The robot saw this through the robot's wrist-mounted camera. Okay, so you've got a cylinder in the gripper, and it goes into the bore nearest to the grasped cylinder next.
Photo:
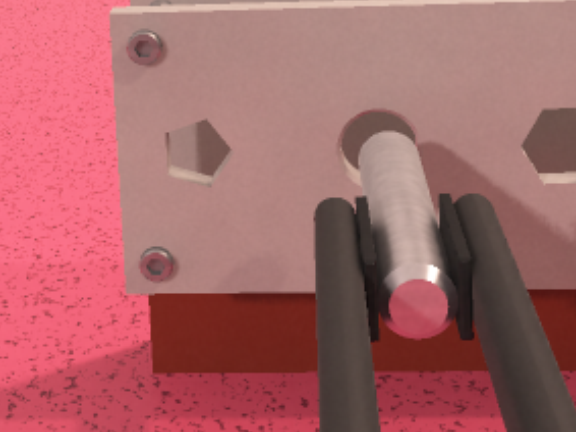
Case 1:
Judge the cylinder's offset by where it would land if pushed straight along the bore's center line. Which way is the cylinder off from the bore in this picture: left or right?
right
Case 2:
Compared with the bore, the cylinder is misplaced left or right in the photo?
Right
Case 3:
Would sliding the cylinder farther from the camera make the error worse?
No
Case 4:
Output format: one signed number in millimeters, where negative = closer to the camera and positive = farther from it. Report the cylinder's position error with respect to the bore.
-2
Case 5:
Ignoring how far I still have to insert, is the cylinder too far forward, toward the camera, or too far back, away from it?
It's too far forward.
